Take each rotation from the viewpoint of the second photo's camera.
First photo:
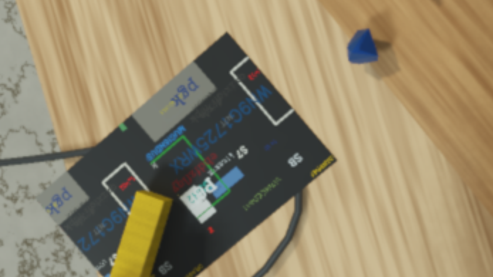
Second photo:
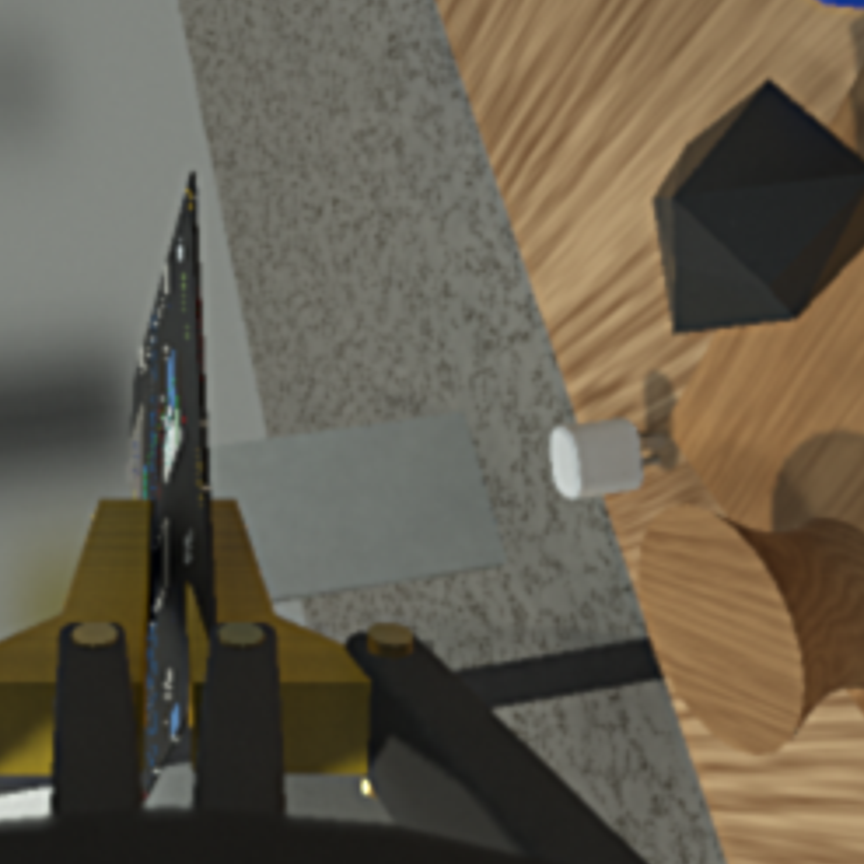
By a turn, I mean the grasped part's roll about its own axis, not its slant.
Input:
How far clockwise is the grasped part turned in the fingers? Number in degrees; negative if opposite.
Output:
12

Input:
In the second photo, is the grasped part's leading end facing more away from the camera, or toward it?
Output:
away

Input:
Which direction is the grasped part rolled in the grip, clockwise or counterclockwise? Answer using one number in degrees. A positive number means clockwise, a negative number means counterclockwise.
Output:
12
